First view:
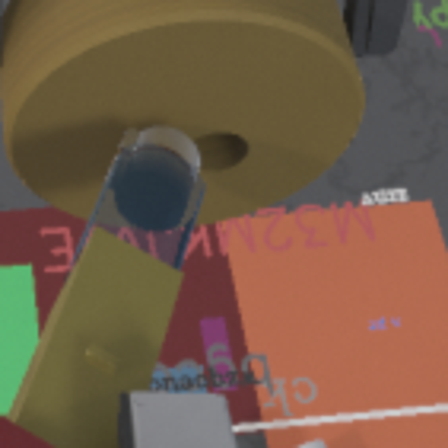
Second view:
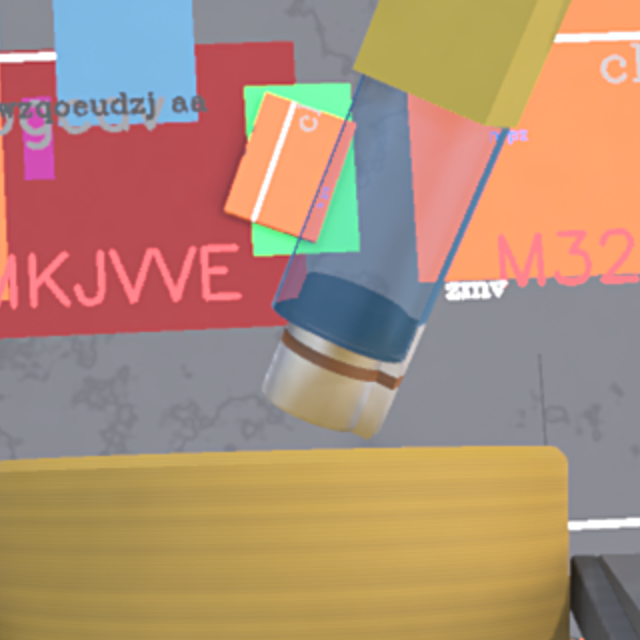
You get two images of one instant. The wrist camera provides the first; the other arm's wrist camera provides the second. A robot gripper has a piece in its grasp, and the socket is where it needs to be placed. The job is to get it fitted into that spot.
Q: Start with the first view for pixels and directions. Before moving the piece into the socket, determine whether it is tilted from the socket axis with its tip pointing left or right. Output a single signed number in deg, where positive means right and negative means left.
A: +18
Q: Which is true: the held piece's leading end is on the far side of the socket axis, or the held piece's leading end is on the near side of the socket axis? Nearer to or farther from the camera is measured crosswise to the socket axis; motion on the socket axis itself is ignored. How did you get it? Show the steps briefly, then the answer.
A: The first view: tip at [166, 154], socket at [215, 152]
The second view: tip at [310, 408], socket at [220, 457]
Let g be the gap along the axis, d the offset away from the first view's camera, and s the offset to the right in the first view
s ≈ -6.2 mm
In the first view it looks -0.8 mm out along the axis: 0.84 g + 0.54 d + 0.01 s = -0.8
In the second view it looks 3.8 mm out along the axis: 1.0 g - 0.01 d = 3.8
Solving: g = 3.7 mm, d = -7.2 mm
Answer: Near side
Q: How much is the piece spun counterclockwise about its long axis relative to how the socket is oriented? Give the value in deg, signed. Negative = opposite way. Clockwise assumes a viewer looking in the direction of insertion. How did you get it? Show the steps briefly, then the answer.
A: Across its tip, its midline runs from [132, 135] to [200, 172]
Matched to the socket, that would run from [130, 144] to [203, 164]
So it's rolled about 17° clockwise
Answer: -17
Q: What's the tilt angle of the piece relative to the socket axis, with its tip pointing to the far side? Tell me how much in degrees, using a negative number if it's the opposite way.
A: +25
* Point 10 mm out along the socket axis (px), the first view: [229, 220]
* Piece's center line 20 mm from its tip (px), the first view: [129, 255]
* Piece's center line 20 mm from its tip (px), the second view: [407, 174]
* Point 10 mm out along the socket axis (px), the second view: [216, 339]
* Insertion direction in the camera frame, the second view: [0.03, 1.00, 0.04]
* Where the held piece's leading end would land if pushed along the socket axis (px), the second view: [311, 453]
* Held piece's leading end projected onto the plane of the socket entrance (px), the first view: [162, 129]
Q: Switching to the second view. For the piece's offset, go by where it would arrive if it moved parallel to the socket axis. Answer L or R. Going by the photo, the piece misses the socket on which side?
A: R
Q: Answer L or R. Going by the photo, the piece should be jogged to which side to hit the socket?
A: L
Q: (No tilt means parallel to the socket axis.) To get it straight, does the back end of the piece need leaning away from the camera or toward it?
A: Away from the camera
